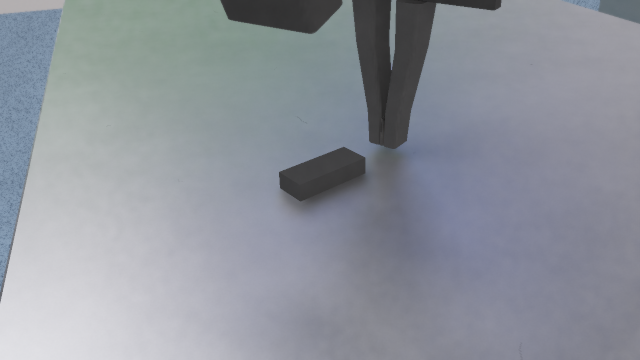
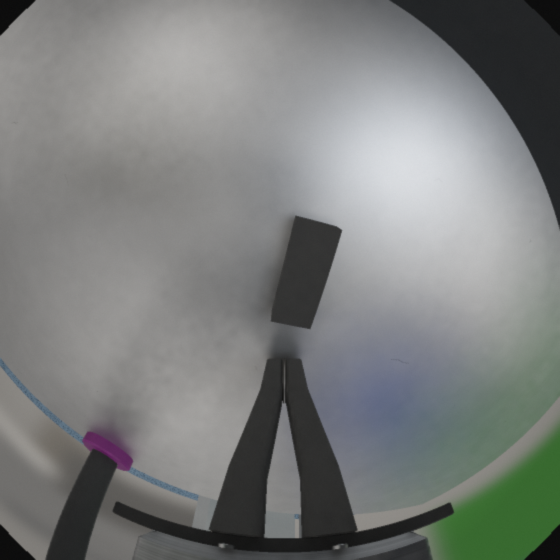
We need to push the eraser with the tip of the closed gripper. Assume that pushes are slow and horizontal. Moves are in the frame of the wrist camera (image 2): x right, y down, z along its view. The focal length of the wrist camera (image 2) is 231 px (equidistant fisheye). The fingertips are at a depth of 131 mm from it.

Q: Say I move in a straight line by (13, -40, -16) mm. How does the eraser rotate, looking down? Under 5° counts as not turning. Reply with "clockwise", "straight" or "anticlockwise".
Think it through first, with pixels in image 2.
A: The push goes from (284, 369) to (311, 305).
In image 2, it goes mostly up.
The center of mass is at (303, 274).
The push's line passes right of the center of mass.
Pushing up, right of the center of mass, turns it counterclockwise.
Answer: anticlockwise
